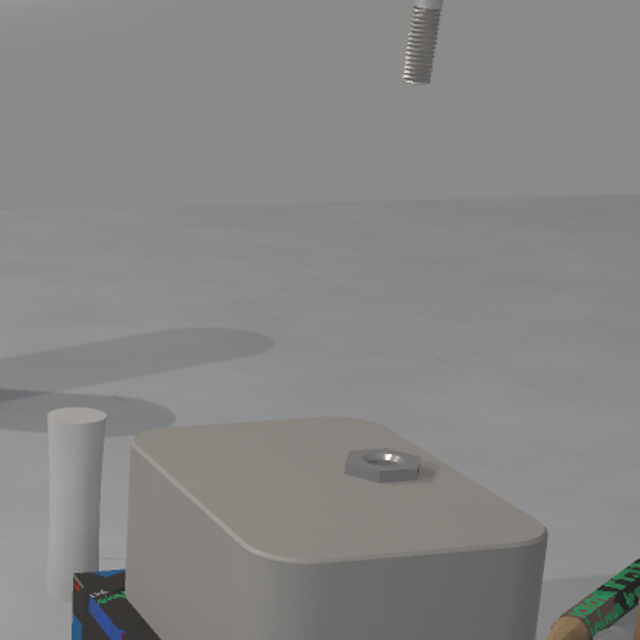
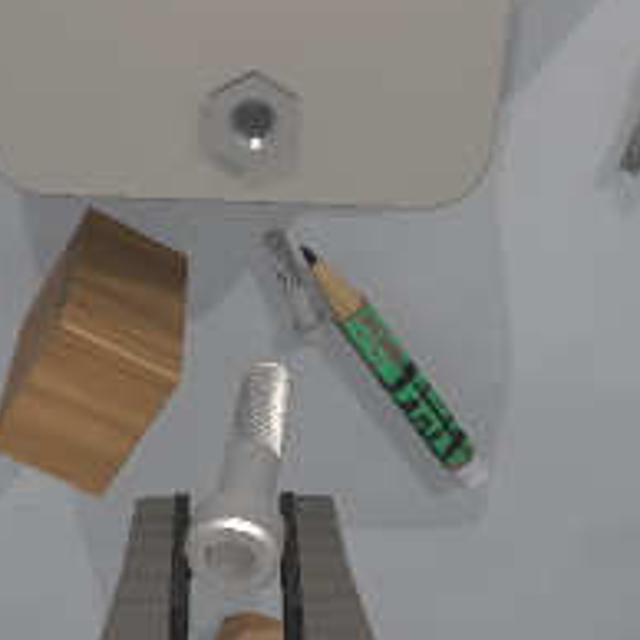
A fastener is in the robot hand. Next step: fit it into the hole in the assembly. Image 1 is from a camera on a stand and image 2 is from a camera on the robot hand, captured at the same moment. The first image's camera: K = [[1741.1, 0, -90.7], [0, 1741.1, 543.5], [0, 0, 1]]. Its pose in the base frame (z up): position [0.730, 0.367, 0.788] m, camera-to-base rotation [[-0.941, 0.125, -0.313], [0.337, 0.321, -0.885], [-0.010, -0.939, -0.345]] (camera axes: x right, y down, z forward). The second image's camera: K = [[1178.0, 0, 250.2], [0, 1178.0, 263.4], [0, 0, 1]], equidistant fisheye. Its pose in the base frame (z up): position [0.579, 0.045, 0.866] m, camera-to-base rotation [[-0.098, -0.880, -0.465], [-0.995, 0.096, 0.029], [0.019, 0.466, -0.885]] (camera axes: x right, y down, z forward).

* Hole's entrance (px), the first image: (383, 459)
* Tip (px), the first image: (416, 81)
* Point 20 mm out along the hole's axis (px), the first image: (390, 373)
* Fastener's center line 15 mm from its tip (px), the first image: (427, 8)
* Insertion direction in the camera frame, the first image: [0.01, 0.94, 0.34]
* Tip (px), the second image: (268, 382)
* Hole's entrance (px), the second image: (252, 123)
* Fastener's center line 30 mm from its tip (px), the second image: (233, 551)
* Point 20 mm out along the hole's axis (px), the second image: (255, 167)
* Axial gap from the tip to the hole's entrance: 83.1 mm
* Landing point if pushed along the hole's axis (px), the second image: (253, 123)
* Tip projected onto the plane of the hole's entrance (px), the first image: (383, 459)

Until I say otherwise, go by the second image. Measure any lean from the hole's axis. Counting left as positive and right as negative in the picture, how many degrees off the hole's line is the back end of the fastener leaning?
8.1°

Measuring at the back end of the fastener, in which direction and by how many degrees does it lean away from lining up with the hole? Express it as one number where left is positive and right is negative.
+8.1°

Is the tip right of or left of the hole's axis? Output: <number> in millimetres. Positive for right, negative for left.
0.1

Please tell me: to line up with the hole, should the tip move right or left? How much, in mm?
Left, 0.1 mm
